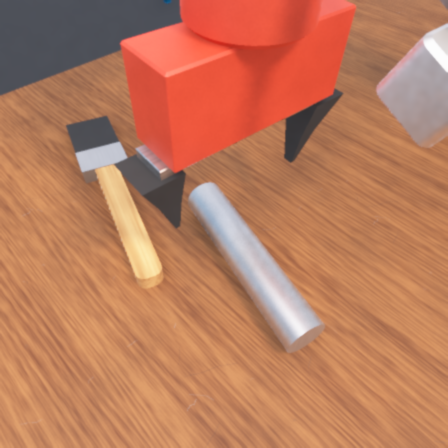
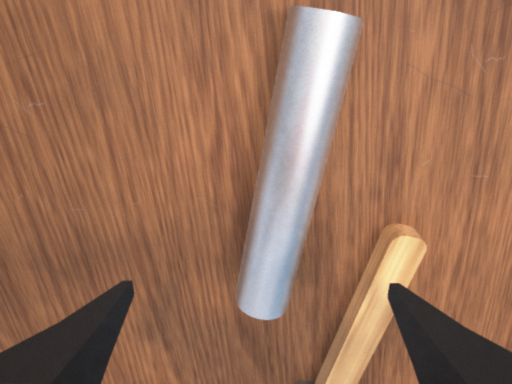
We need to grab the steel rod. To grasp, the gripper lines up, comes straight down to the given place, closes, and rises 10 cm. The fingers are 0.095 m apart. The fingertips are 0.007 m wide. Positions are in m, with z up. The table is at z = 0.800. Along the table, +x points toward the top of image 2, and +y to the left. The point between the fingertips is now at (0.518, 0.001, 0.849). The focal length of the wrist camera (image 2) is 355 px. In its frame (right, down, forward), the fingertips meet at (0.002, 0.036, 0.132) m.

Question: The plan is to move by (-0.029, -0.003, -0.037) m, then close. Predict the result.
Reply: It swings in the fingers, since they grip too far from its center of mass.

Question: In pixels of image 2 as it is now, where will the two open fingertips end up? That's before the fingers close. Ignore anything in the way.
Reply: (171, 286) and (361, 288)

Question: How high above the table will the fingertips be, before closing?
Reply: 0.012 m

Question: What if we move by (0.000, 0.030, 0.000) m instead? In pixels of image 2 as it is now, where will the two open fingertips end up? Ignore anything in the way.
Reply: (52, 286) and (306, 288)
